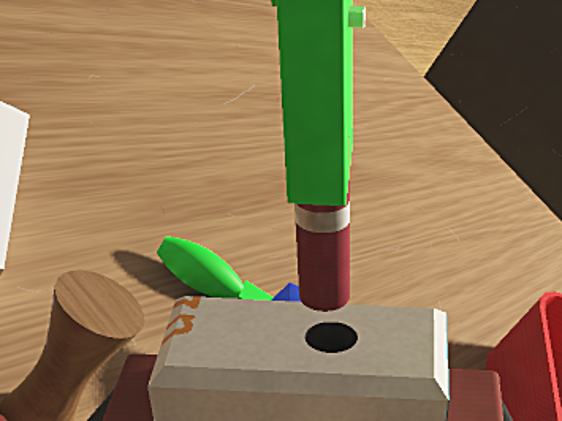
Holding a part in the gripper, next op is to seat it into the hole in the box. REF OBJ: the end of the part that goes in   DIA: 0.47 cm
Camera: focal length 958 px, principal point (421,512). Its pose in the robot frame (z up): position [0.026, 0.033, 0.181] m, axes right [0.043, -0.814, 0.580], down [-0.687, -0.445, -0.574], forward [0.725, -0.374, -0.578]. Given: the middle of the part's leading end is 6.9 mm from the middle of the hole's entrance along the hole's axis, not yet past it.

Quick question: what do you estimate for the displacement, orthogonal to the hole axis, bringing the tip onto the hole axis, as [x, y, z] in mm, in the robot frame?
[3.5, -0.1, 0.2]
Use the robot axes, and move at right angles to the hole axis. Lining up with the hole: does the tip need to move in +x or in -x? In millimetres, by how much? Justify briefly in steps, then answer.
Move right ≈ 0.6 mm, along [0.12, -0.84, 0.53]
Move away from the camera ≈ 3.5 mm, along [0.99, 0.12, -0.03]
x: 0.6 × 0.12 + 3.5 × 0.99 = 3.5 mm
Answer: 3.5 mm +x
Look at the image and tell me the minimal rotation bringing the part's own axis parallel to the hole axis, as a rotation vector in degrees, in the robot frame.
[0, 0, 0]
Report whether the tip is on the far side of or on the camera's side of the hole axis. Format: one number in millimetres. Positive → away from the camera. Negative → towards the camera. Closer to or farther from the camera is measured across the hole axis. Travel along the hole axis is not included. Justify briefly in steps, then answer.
Tip at (324,297), hole at (331,337)
Gap along the axis ≈ 6.9 mm
Pushed straight in, it lands at (325,358)
Its miss has a component of 21.2 px towards the camera
Scale that way ≈ 6.11 px/mm
Offset = 21.2 / 6.11 = 3.5 mm
Answer: -3.5
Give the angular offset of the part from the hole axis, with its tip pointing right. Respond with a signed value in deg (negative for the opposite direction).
0
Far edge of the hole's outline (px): (331,321)
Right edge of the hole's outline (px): (357,337)
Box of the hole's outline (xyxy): [304, 321, 357, 352]
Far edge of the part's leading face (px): (324,283)
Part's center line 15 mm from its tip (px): (320,138)
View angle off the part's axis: 56°
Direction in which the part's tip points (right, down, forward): [-0.05, 0.69, 0.72]
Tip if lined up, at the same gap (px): (330,276)
